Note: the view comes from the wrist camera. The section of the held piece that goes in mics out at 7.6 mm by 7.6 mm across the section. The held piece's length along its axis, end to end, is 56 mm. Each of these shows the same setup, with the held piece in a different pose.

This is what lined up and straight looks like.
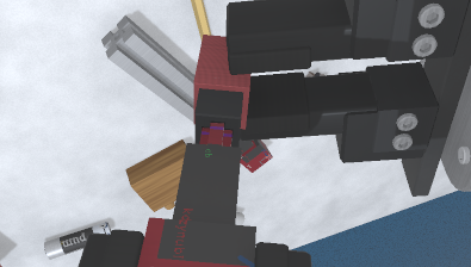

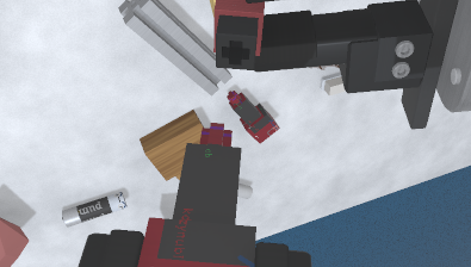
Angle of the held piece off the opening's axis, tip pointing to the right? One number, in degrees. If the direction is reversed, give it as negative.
0
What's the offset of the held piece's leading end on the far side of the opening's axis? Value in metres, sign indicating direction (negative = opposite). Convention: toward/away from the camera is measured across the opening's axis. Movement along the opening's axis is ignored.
+0.0044
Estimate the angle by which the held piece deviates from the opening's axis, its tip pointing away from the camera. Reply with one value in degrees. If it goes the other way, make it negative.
0
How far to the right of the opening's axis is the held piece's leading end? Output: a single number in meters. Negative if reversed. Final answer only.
-0.0023
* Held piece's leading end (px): [217, 133]
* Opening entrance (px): [235, 53]

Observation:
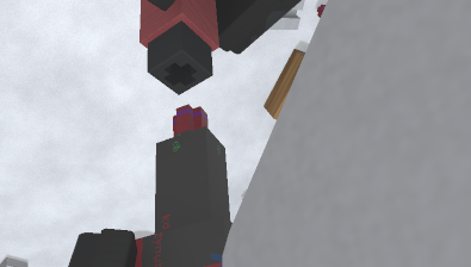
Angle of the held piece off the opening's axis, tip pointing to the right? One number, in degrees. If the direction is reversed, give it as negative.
0
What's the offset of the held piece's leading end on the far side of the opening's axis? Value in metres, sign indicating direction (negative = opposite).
+0.0025
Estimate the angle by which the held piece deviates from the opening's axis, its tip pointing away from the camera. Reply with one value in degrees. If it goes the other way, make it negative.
0
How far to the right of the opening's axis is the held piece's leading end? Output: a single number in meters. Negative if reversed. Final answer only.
+0.0021
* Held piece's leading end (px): [190, 114]
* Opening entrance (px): [180, 74]

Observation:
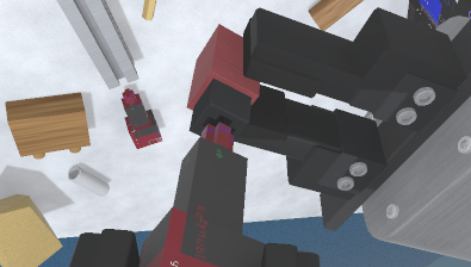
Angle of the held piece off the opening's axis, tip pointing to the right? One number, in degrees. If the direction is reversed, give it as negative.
0
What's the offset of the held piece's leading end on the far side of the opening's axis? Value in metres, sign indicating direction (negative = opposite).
0.0000
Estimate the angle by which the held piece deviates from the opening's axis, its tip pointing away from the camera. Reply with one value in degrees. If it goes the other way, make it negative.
0
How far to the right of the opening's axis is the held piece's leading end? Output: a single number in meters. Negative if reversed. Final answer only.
0.0000
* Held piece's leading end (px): [218, 133]
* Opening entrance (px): [218, 127]

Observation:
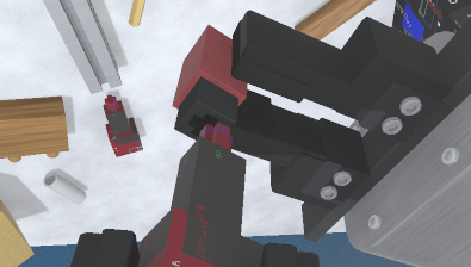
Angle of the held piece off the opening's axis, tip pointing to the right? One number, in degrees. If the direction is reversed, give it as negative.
0
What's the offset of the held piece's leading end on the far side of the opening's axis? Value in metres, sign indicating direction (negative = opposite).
+0.0014
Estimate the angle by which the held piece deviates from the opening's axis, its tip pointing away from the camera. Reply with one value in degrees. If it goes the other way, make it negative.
-2
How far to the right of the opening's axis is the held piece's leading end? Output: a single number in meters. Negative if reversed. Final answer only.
+0.0033
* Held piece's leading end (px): [216, 133]
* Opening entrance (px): [204, 126]

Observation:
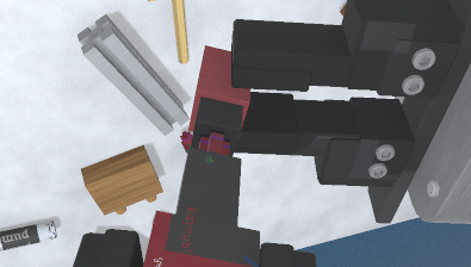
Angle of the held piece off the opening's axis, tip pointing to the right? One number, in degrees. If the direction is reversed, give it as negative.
0
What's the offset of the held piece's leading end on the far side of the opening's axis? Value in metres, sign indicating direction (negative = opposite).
0.0000
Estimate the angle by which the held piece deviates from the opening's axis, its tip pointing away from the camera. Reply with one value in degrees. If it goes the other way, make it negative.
+3
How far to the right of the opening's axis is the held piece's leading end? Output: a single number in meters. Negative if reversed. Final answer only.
0.0000
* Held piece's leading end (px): [214, 144]
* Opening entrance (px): [214, 141]

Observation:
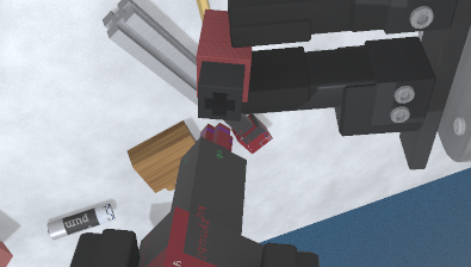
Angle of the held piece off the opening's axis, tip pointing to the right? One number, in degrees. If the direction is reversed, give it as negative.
0
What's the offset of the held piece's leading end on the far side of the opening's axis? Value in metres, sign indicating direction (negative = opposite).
+0.0022
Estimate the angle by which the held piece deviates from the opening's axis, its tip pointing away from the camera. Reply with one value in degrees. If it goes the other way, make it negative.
+2
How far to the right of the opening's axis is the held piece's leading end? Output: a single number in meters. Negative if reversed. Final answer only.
+0.0002
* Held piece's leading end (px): [217, 133]
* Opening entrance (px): [219, 104]

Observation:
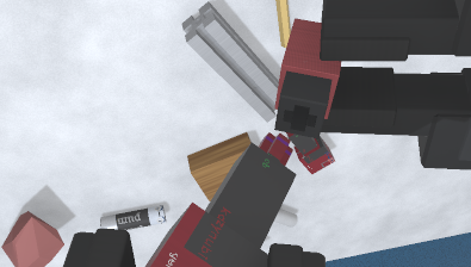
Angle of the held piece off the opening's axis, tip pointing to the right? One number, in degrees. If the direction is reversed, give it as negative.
+11
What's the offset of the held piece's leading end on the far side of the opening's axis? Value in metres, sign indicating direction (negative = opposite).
+0.0060
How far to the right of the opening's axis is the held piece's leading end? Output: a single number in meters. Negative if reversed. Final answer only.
-0.0038
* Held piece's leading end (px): [278, 144]
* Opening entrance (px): [299, 118]
